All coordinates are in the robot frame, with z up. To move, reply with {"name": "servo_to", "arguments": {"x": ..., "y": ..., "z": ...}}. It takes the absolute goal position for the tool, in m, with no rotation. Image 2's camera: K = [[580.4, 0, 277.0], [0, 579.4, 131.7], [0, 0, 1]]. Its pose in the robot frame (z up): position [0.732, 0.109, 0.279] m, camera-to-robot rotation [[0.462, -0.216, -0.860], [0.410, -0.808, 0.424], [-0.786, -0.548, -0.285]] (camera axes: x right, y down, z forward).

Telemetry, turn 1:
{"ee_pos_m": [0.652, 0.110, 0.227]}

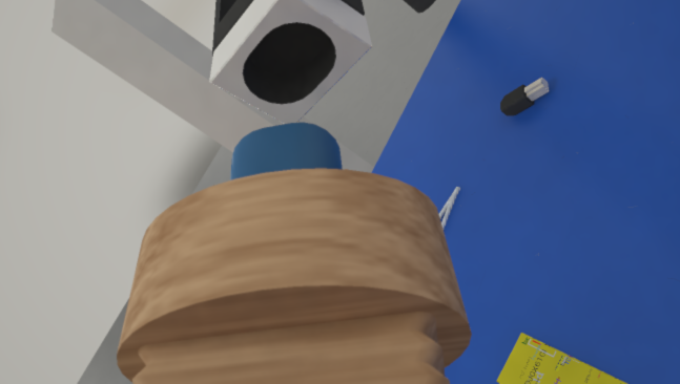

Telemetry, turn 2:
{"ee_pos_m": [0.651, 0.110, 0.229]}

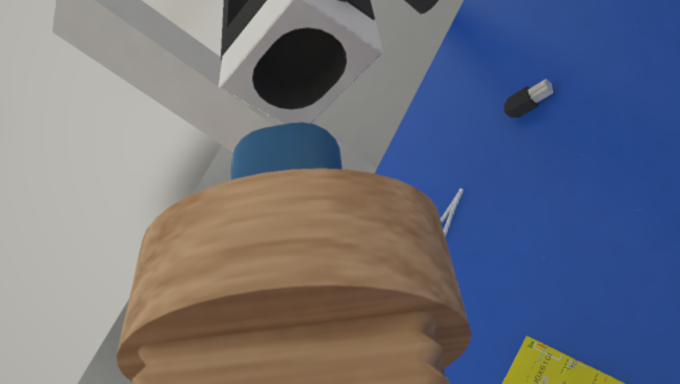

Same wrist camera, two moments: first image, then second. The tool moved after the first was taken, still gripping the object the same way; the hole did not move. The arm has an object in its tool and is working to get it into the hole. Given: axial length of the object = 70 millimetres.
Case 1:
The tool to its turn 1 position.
{"name": "servo_to", "arguments": {"x": 0.652, "y": 0.110, "z": 0.227}}
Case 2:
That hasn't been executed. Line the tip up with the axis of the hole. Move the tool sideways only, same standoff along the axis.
{"name": "servo_to", "arguments": {"x": 0.656, "y": 0.113, "z": 0.229}}
